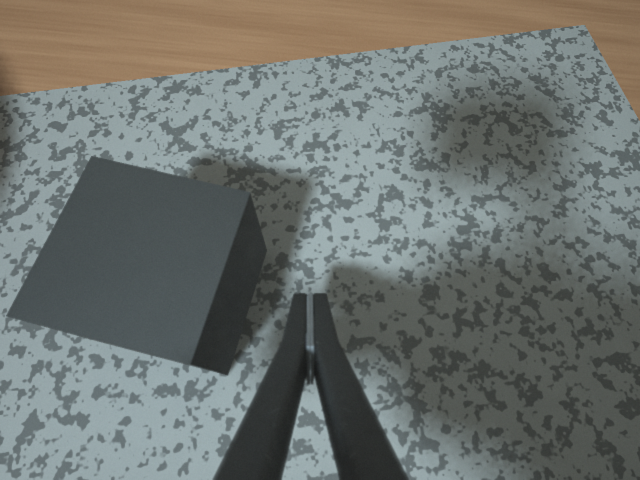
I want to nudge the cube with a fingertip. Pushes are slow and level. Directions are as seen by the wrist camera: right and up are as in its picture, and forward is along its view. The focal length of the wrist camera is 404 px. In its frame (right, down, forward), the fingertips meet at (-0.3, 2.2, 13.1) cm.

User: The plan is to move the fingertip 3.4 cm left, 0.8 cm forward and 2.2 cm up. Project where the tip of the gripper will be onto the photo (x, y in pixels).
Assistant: (210, 240)

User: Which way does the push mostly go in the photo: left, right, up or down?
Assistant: left

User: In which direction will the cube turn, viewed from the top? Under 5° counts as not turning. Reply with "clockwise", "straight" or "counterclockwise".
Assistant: counterclockwise

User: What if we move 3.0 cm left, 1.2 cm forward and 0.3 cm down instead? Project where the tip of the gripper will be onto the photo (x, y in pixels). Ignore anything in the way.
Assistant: (226, 312)
